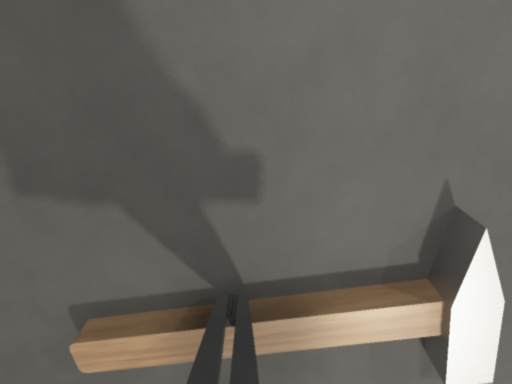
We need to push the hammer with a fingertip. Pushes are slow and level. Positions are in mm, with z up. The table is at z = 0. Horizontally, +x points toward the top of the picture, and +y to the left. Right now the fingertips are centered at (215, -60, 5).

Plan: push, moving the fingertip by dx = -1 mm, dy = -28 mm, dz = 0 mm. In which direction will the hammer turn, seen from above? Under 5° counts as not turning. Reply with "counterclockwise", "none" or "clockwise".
none

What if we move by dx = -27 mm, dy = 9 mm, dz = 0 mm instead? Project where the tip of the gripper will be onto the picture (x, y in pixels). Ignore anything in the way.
(218, 338)

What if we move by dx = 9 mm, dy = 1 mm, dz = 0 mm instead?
(231, 282)
